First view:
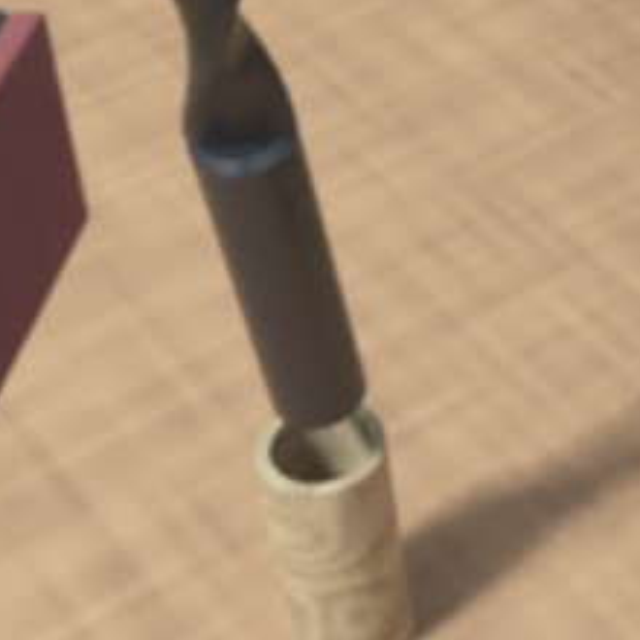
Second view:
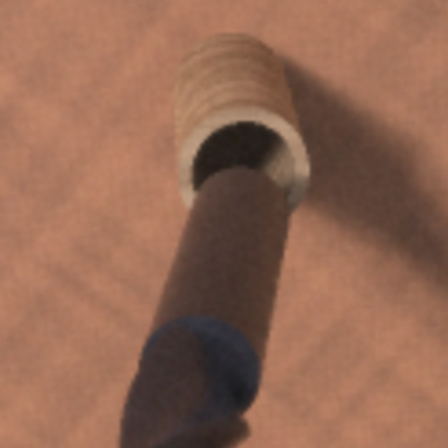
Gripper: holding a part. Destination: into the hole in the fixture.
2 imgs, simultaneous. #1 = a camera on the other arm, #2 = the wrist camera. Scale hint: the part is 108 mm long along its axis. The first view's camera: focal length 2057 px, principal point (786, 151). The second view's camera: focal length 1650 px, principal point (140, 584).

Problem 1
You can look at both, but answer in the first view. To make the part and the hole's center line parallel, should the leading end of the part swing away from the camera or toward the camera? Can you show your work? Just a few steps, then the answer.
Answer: Leading end at (320, 396)
50 mm back along its center line: (237, 117)
If it were straight, that would be at (265, 76)
The difference has a component of 32.7 px toward the camera
At about 5.58 px/mm, that's 32.7 / 5.58 = 5.9 mm
Its back end leans asin(5.9 / 50) = 7° that way, so its leading end points away from the camera
Answer: Toward
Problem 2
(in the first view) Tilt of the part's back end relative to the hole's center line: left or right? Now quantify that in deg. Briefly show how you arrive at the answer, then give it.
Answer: Leading end at (320, 396)
50 mm back along its center line: (237, 117)
If it were straight, that would be at (265, 76)
The difference has a component of 34.3 px left
At about 9.56 px/mm, that's 34.3 / 9.56 = 3.6 mm
Its back end leans asin(3.6 / 50) = 4° that way, so its leading end points right
Answer: Left, 4°
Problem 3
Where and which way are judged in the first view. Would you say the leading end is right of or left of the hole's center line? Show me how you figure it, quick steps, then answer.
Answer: Leading end at (320, 396), hole at (320, 445)
Gap along the axis ≈ 10.1 mm
Pushed straight in, it lands at (330, 451)
Its miss has a component of 8.4 px right
Scale that way ≈ 8.06 px/mm
Offset = 8.4 / 8.06 = 1.0 mm
Answer: Right
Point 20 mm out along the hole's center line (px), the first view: (300, 333)
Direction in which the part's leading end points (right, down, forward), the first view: [0.01, 0.68, 0.73]
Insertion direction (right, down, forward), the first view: [-0.02, 0.77, 0.63]
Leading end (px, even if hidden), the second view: (241, 213)
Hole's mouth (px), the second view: (243, 173)
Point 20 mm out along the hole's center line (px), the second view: (252, 229)
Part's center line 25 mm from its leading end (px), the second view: (221, 289)
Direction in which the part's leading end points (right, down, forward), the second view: [0.14, -0.51, 0.85]
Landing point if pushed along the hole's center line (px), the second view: (237, 185)
